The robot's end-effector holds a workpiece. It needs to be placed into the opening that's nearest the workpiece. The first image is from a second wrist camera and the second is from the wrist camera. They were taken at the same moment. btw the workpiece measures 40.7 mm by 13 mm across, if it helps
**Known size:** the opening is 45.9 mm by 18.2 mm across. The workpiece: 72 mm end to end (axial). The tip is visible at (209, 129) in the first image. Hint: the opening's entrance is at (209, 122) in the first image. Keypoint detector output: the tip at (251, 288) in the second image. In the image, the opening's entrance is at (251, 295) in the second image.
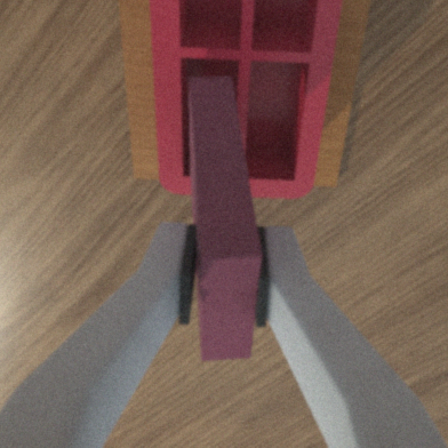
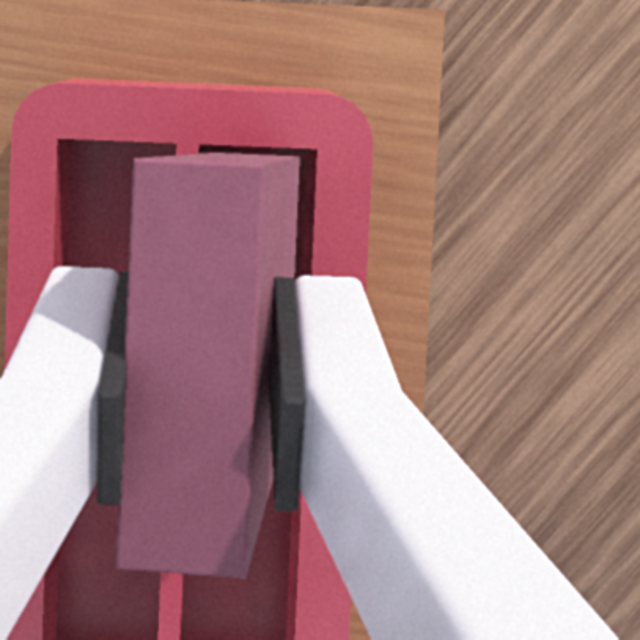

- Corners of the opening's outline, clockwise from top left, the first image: (180, 57), (239, 60), (234, 178), (182, 176)
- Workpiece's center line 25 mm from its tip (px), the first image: (214, 181)
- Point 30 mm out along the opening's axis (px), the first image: (203, 178)
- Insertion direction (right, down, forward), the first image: [0.01, -0.61, 0.79]
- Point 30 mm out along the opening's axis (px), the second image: (258, 338)
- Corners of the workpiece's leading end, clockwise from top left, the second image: (214, 152), (299, 156), (287, 425), (203, 419)
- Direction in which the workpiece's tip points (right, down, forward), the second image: [0.09, -0.01, 1.00]
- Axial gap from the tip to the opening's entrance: 2.2 mm
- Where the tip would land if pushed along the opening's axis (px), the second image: (250, 286)
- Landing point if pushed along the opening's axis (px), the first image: (209, 126)
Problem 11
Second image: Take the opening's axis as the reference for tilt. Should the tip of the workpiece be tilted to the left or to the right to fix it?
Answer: The tip should be tilted to the left.
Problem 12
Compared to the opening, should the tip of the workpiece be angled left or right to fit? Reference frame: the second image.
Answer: Left.
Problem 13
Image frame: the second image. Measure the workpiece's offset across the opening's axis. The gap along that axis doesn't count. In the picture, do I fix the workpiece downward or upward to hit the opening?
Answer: Fix it downward in the picture.
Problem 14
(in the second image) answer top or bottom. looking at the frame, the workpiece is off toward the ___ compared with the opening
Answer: top
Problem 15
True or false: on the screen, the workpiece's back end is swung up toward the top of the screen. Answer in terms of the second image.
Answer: True
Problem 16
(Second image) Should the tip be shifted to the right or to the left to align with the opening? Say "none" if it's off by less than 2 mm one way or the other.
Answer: none
